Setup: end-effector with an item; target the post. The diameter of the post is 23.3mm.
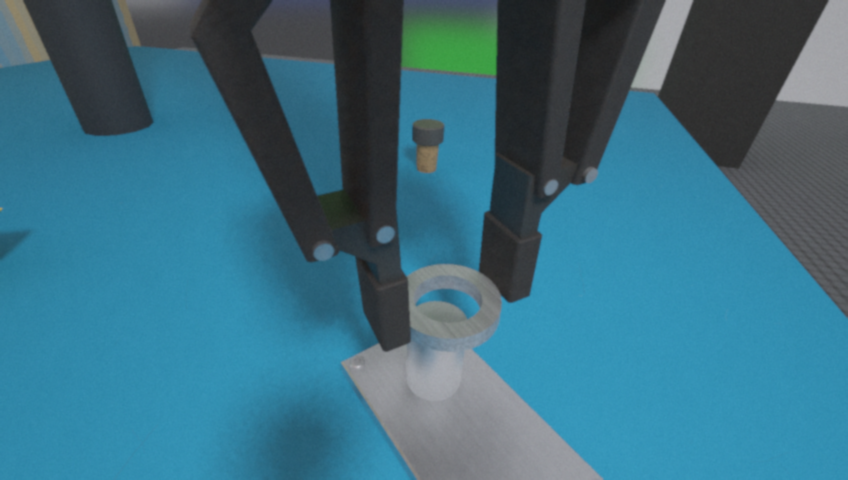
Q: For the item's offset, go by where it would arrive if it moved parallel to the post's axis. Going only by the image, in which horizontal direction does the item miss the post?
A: Rightward
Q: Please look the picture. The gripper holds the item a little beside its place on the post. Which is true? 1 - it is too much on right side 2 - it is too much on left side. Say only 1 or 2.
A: 1
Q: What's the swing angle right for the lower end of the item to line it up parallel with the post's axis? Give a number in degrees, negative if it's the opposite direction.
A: -2
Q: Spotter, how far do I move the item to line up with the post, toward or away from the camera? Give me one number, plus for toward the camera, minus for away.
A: -4 mm
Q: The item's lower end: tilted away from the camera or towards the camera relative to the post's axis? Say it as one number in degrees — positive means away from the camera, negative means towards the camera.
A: 1
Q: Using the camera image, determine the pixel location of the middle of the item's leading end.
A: [447, 310]
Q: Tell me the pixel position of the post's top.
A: [437, 322]
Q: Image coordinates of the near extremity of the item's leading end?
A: [443, 352]
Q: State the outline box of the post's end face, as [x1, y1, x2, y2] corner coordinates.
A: [407, 301, 468, 345]
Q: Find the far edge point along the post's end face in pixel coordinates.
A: [439, 301]
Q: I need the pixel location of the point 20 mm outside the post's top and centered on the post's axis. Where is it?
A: [441, 282]
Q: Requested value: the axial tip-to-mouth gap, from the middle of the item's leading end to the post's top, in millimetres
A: 10 mm
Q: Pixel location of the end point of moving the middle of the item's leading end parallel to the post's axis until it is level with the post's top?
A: [445, 330]
